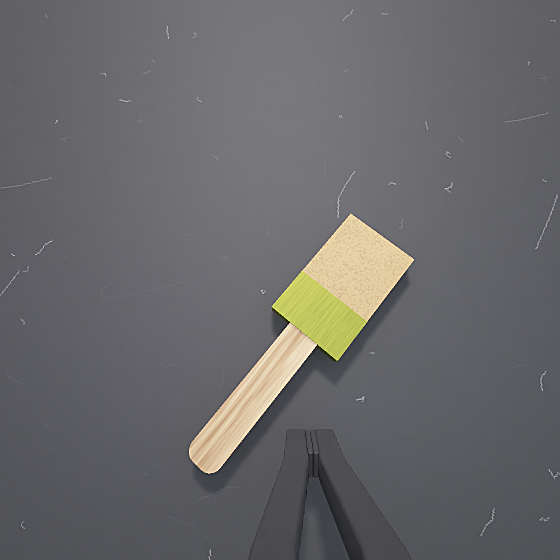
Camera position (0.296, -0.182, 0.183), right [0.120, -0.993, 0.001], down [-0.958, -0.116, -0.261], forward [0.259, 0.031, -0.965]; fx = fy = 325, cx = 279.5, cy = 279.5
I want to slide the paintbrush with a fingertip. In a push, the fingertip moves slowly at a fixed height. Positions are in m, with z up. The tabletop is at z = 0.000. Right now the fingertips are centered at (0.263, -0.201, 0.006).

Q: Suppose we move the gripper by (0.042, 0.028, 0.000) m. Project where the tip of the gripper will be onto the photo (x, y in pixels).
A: (265, 347)

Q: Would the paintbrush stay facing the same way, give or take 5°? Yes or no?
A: No

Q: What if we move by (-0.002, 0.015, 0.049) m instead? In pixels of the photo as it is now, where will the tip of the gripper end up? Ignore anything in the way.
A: (280, 473)
